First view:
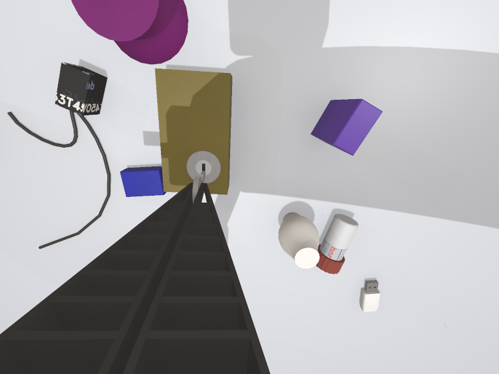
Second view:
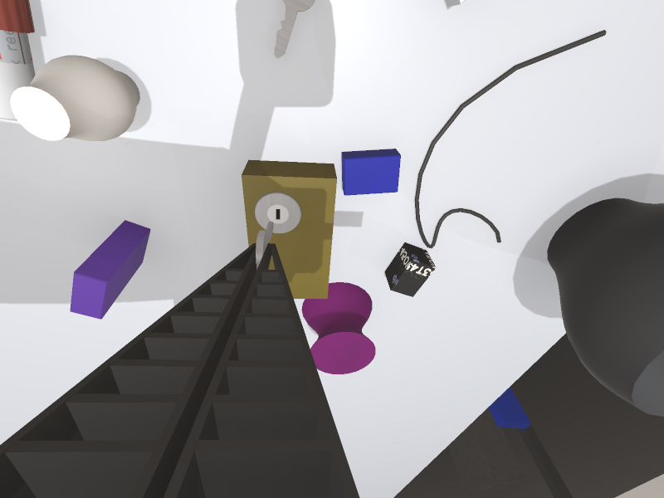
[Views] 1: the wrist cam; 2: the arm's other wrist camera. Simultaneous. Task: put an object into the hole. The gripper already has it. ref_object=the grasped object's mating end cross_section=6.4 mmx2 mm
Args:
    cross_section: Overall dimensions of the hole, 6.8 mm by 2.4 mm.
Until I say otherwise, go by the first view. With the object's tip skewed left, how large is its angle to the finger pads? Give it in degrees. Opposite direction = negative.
0
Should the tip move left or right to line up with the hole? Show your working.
Tip at [204, 172], hole at [203, 167]
Gap along the axis ≈ 12.0 mm
Pushed straight in, it lands at [206, 167]
Its miss has a component of 3.3 px right
Scale that way ≈ 1.29 px/mm
Offset = 3.3 / 1.29 = 2.6 mm
So: Left
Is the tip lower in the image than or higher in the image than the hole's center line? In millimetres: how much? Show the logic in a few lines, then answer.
Tip at [204, 172], hole at [203, 167]
Gap along the axis ≈ 12.0 mm
Pushed straight in, it lands at [206, 167]
Its miss has a component of 0.0 px toward the top of the picture
Scale that way ≈ 1.25 px/mm
Offset = 0.0 / 1.25 = 0.0 mm
So: 0.0 mm
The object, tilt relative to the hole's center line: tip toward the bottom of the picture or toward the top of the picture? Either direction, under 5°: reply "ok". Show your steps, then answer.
Tip at [204, 172]
20 mm back along its center line: [200, 184]
If it were straight, that would be at [199, 180]
The difference has a component of 3.8 px toward the bottom of the picture
At about 1.46 px/mm, that's 3.8 / 1.46 = 2.6 mm
Its tail end leans asin(2.6 / 20) = 7° that way, so its tip points toward the top of the picture
So: Up
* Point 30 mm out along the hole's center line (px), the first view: [195, 179]
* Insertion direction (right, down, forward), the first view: [-0.02, -0.34, 0.94]
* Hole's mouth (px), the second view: [278, 214]
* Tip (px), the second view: [271, 224]
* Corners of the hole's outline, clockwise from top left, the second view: [275, 209], [279, 209], [280, 219], [276, 219]
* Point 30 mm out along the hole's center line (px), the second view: [273, 243]
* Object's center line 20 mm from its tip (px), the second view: [266, 240]
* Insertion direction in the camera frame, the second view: [-0.07, -0.57, 0.82]
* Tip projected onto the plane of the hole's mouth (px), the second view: [273, 214]
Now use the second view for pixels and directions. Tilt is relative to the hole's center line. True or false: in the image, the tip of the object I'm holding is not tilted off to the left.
True
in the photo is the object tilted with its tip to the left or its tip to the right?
right
